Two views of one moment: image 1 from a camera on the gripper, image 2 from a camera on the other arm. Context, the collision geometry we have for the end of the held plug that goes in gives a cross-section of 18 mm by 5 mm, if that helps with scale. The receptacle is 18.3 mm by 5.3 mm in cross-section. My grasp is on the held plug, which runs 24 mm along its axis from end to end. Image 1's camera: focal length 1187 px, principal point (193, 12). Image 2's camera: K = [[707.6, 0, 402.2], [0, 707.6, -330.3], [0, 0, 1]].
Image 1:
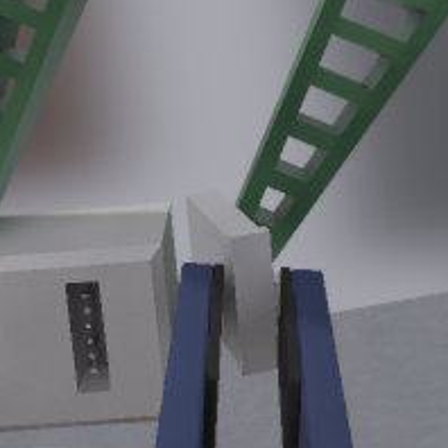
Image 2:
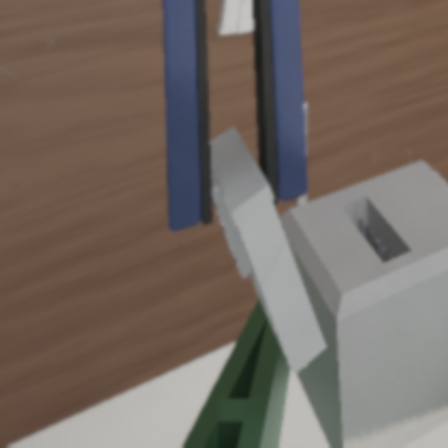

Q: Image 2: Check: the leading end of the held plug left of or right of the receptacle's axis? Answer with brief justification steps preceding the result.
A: Leading end at (290, 319), receptacle at (374, 227)
Gap along the axis ≈ 0.8 mm
Pushed straight in, it lands at (290, 326)
Its miss has a component of 89.0 px left
Scale that way ≈ 6.31 px/mm
Offset = 89.0 / 6.31 = 14.1 mm
Final answer: left
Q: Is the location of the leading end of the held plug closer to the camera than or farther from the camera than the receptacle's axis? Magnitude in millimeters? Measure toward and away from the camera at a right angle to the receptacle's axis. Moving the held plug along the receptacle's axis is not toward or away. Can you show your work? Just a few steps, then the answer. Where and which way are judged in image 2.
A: Image 2: leading end at (290, 319), receptacle at (374, 227)
Image 1: leading end at (206, 248), receptacle at (88, 337)
Let g be the gap along the axis, d the offset away from image 2's camera, and s the offset to the right in image 2
s ≈ -14.1 mm
In image 2 it looks -9.4 mm out along the axis: 0.87 g + 0.5 d + 0.03 s = -9.4
In image 1 it looks -17.8 mm out along the axis: 0.42 g + 0.9 d + 0.04 s = -17.8
Solving: g = 0.9 mm, d = -19.6 mm
Final answer: closer, 19.6 mm
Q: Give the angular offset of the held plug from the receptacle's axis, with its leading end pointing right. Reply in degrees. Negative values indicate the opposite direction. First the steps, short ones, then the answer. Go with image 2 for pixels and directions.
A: Leading end at (290, 319)
20 mm back along its center line: (242, 192)
If it were straight, that would be at (283, 171)
The difference has a component of 40.3 px left
At about 6.93 px/mm, that's 40.3 / 6.93 = 5.8 mm
Its back end leans asin(5.8 / 20) = 17° that way, so its leading end points right
Final answer: +17
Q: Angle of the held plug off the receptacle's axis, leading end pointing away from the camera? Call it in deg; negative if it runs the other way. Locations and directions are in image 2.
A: +6
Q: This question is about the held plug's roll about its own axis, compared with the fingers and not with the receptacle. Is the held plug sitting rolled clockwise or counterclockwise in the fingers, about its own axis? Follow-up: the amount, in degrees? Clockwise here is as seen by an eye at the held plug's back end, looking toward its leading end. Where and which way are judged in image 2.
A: counterclockwise, 8°
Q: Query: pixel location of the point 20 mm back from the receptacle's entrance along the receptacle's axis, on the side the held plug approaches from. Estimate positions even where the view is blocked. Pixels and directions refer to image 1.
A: (69, 397)
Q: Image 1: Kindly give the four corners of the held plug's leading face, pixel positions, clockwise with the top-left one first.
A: (184, 194), (216, 189), (226, 300), (195, 306)
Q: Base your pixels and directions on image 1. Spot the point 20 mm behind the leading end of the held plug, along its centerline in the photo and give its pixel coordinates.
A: (246, 292)
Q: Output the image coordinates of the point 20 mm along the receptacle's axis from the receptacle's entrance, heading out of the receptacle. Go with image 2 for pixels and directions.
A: (366, 105)
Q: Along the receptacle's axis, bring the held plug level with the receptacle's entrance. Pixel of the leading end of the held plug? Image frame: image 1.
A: (206, 246)
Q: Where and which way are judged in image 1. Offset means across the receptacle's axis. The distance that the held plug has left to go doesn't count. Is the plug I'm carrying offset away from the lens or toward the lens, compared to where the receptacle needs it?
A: It's offset toward the lens.
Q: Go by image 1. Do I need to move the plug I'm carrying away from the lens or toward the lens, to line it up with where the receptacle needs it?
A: I need to move it away from the lens.
